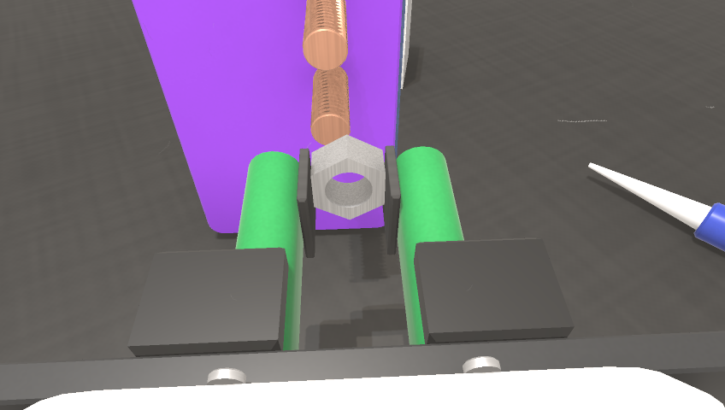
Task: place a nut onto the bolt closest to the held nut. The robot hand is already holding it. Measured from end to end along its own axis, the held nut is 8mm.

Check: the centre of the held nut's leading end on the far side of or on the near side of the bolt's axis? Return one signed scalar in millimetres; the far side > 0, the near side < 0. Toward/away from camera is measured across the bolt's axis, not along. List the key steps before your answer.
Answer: Leading end at [347, 166], bolt at [330, 131]
Gap along the axis ≈ 10.8 mm
Pushed straight on, it lands at [346, 138]
Its miss has a component of 7.0 px to the far side
Scale that way ≈ 3.28 px/mm
Offset = 7.0 / 3.28 = 2.1 mm
=> +2.1
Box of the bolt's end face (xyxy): [310, 114, 349, 146]
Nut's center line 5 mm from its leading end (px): [348, 180]
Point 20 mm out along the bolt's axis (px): [330, 186]
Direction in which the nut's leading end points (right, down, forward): [-0.05, -0.69, 0.72]
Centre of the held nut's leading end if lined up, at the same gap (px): [330, 159]
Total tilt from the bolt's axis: 1°
